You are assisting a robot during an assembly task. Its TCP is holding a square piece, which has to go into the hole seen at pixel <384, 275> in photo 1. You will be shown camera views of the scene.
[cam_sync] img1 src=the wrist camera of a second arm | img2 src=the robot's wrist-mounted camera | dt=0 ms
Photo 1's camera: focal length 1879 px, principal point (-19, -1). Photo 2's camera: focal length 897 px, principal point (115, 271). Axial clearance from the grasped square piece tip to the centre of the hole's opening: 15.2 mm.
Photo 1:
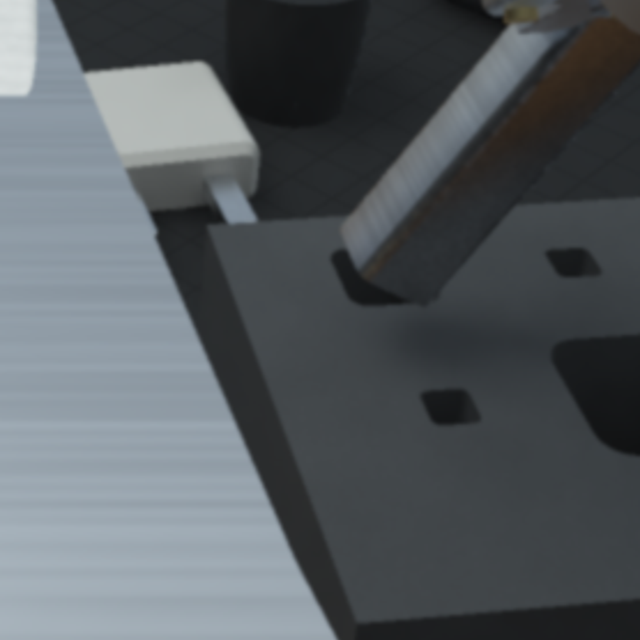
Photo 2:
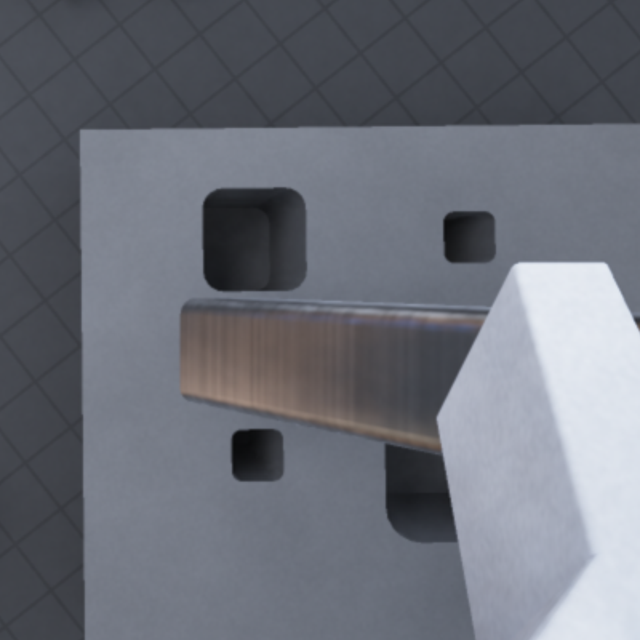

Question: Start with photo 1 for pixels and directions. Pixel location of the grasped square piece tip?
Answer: (383, 266)

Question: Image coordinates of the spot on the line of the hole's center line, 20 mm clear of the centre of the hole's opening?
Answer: (397, 183)

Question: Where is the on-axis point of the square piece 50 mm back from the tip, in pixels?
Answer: (575, 41)

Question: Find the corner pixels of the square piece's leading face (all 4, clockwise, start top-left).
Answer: (336, 223), (404, 255), (431, 310), (360, 278)

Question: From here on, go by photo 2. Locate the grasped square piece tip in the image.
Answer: (221, 348)

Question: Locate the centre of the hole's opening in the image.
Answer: (254, 239)

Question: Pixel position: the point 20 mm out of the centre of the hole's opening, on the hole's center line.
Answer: (276, 231)

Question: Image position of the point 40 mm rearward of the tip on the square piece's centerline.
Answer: (449, 376)

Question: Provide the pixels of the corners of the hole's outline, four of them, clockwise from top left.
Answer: (202, 188), (305, 187), (307, 290), (203, 292)

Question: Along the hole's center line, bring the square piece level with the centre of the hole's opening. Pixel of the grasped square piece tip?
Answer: (211, 342)

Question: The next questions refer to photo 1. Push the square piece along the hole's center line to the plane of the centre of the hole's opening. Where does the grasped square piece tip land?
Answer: (373, 337)

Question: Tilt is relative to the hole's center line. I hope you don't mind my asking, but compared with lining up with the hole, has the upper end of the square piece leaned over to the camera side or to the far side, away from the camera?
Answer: Far side

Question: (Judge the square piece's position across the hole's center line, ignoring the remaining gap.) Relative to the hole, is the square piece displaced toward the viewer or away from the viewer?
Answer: Toward the viewer

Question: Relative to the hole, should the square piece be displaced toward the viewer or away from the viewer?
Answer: Away from the viewer

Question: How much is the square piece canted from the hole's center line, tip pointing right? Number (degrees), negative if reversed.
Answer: -29.2

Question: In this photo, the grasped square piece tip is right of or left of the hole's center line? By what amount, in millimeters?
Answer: Left, 0.5 mm

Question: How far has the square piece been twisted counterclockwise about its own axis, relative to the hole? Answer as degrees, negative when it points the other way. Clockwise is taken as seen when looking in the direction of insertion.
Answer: -0.6
